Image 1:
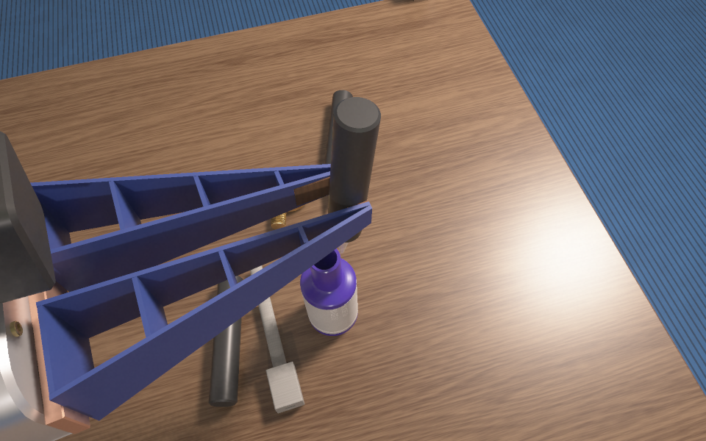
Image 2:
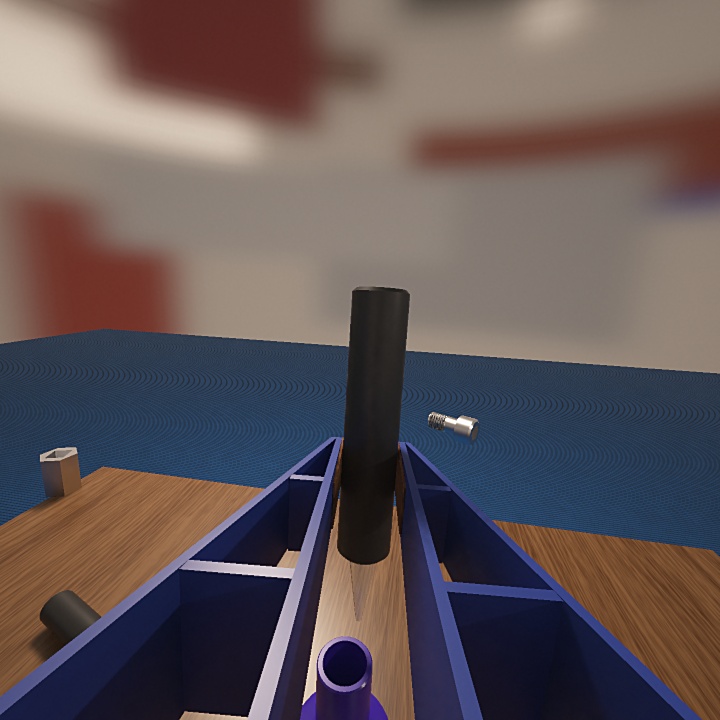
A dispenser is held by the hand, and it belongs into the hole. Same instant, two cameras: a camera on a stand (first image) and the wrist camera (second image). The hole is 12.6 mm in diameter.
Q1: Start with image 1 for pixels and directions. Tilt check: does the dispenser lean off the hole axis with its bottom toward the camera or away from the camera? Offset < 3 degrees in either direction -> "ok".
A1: ok

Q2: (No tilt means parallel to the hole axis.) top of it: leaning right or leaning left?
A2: right

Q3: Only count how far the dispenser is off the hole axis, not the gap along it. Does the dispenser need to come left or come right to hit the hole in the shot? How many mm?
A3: Left, 8.7 mm

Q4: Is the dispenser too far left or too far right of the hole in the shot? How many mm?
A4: Right, 8.7 mm
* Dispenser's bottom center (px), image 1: [341, 252]
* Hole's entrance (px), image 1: [324, 258]
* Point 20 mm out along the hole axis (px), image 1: [321, 239]
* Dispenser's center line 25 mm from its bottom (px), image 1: [344, 225]
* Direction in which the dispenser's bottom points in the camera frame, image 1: [-0.07, 0.52, 0.85]
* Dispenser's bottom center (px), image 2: [358, 618]
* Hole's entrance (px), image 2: [344, 662]
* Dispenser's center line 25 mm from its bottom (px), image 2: [363, 541]
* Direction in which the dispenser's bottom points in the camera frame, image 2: [-0.06, 0.99, 0.12]
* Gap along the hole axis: 6.1 mm
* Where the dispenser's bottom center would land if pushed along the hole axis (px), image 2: [357, 635]
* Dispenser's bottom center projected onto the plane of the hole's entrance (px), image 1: [342, 257]
